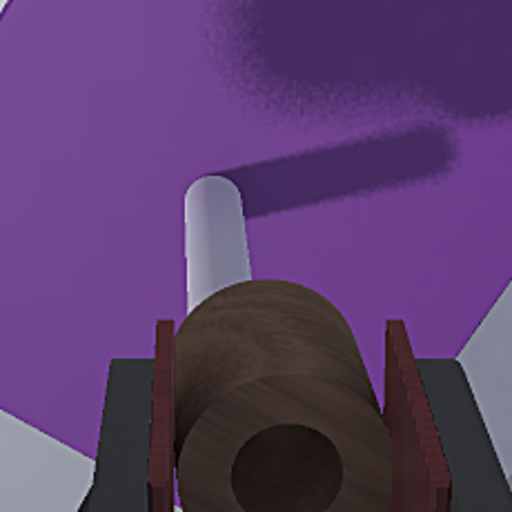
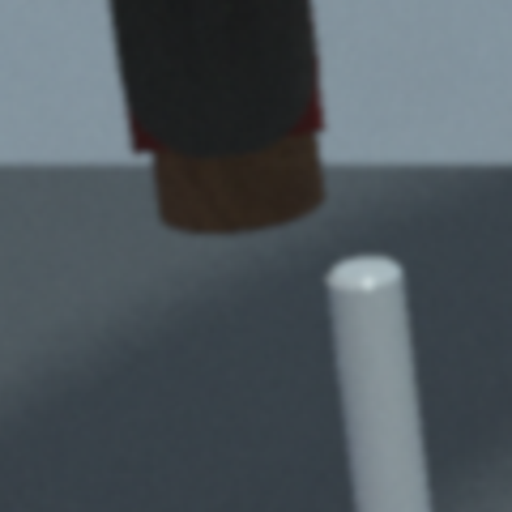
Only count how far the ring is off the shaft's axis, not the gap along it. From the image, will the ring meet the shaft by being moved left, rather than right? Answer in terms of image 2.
No
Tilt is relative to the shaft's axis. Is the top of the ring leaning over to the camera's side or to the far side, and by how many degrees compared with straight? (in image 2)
To the far side, 3 degrees.
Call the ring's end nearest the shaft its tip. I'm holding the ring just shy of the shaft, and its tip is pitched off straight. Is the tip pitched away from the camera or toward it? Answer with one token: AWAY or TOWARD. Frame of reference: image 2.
TOWARD
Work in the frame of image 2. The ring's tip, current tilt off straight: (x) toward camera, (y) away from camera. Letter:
x
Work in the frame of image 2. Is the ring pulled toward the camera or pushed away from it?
pushed
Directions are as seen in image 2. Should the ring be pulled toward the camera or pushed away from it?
pulled
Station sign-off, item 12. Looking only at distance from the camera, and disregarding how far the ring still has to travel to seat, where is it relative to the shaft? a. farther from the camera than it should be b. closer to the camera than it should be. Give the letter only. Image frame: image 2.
a
